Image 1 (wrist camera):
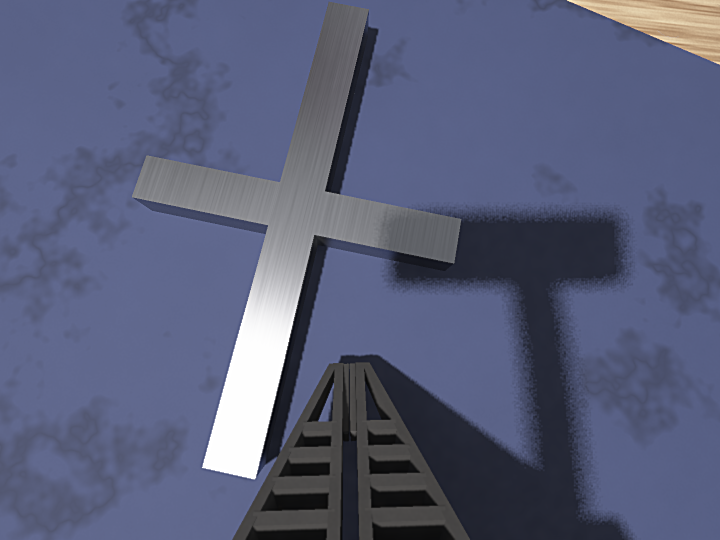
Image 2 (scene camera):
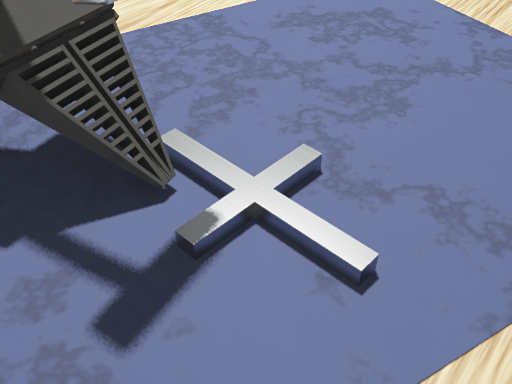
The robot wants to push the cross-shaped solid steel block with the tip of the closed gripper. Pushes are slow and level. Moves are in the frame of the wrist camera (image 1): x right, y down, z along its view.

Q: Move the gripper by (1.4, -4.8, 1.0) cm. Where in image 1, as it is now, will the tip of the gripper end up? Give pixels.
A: (391, 213)

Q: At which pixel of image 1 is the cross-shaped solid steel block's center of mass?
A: (299, 214)

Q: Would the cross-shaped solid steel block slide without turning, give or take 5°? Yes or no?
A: No
